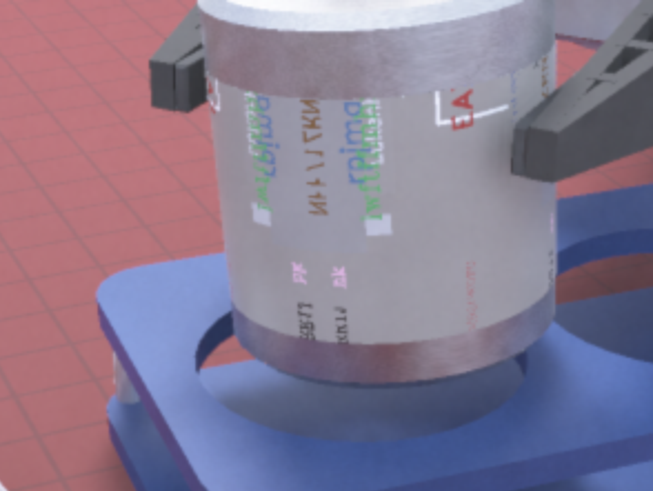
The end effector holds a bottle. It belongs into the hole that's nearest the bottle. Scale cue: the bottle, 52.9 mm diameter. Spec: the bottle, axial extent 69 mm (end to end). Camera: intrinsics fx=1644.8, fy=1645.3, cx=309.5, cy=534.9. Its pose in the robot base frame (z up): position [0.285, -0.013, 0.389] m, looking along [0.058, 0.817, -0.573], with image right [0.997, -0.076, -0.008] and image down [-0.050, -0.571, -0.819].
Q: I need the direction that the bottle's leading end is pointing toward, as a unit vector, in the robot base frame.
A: [0.06, -0.07, -1.00]
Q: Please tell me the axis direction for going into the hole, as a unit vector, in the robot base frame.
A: [0.00, 0.00, -1.00]
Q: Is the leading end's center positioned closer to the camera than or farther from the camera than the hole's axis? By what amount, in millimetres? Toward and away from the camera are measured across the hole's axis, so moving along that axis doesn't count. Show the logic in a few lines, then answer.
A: Leading end at (393, 323), hole at (360, 354)
Gap along the axis ≈ 5.4 mm
Pushed straight in, it lands at (393, 352)
Its miss has a component of 2.7 px farther from the camera
Scale that way ≈ 2.89 px/mm
Offset = 2.7 / 2.89 = 0.9 mm
Final answer: farther, 0.9 mm
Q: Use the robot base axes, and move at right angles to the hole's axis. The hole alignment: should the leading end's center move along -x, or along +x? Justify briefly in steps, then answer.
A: Move right ≈ -5.4 mm, along [0.99, -0.12, 0.00]
Move farther from the camera ≈ -0.9 mm, along [0.12, 0.99, 0.00]
x: -5.4 × 0.99 + -0.9 × 0.12 = -5.5 mm
Final answer: -x
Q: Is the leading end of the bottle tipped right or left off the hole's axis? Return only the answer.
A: right
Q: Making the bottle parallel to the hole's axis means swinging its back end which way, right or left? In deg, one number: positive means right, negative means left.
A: 4
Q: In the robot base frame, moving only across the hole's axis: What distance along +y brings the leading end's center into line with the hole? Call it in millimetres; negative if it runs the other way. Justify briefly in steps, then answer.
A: Move right ≈ -5.4 mm, along [0.99, -0.12, 0.00]
Move farther from the camera ≈ -0.9 mm, along [0.12, 0.99, 0.00]
y: -5.4 × -0.12 + -0.9 × 0.99 = -0.2 mm
Final answer: -0.2
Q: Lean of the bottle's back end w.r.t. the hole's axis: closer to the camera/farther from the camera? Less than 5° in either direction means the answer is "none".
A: none
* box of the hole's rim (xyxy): [195, 280, 527, 441]
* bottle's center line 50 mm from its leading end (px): (376, 15)
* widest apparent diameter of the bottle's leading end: 296 px
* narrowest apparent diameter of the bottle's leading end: 121 px
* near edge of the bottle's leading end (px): (393, 388)
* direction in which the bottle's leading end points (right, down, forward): [0.08, 0.85, 0.51]
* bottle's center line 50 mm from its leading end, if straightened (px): (401, 21)
